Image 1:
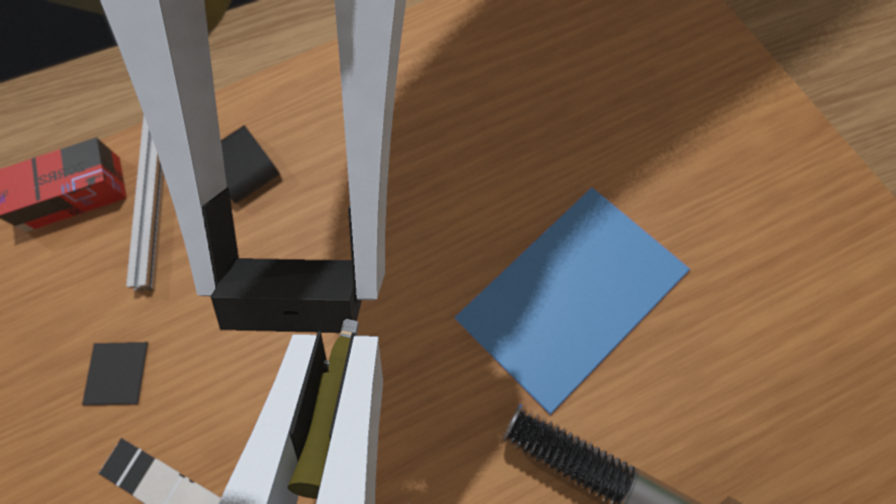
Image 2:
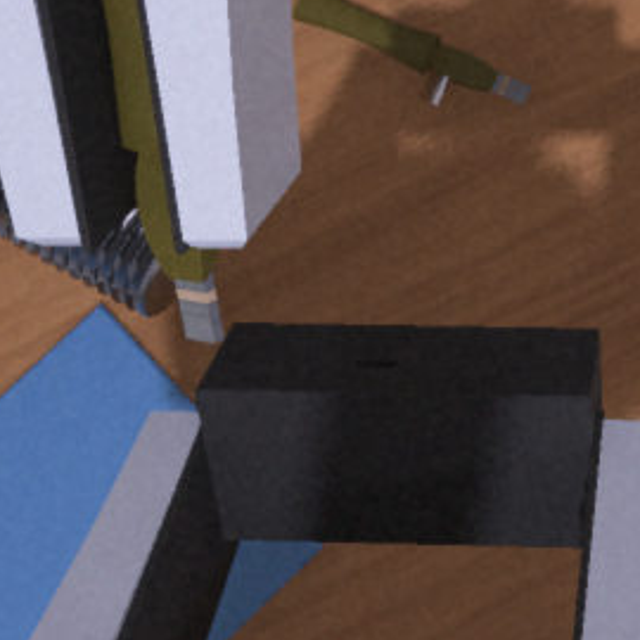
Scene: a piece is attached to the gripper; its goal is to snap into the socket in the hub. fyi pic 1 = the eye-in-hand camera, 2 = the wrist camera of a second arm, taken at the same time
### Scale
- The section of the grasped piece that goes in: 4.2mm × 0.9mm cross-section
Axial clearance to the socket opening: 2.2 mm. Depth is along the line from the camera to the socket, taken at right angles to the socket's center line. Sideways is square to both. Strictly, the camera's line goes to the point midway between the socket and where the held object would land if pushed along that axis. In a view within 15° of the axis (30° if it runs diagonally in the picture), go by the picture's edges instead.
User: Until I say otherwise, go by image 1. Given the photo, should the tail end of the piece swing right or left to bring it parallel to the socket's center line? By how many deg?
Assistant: left, 0.7 degrees

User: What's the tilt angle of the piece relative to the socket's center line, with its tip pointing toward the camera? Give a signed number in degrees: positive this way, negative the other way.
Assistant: +0.6

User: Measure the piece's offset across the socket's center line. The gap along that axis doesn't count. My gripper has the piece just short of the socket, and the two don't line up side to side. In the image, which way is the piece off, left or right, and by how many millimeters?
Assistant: Right, 16 mm

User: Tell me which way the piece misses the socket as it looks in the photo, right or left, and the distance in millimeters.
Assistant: Right, 16 millimeters

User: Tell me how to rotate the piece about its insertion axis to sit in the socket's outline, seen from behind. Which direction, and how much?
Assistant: Counterclockwise, 15.5 degrees

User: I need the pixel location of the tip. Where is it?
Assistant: (351, 321)

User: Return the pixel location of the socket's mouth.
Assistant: (290, 312)

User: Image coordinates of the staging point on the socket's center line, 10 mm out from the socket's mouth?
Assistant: (280, 337)

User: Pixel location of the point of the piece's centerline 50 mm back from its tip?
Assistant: (309, 489)

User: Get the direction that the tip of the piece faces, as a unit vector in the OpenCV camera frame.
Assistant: [0.04, -0.57, 0.82]

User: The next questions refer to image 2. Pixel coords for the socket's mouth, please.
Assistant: (376, 364)

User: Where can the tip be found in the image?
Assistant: (203, 338)

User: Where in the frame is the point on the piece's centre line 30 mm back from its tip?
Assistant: (146, 52)

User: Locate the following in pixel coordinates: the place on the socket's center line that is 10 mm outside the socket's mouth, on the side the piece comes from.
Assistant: (365, 276)

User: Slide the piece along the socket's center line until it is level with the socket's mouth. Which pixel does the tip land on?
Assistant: (207, 357)

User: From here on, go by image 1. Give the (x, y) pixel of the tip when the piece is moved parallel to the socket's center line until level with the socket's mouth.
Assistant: (353, 316)
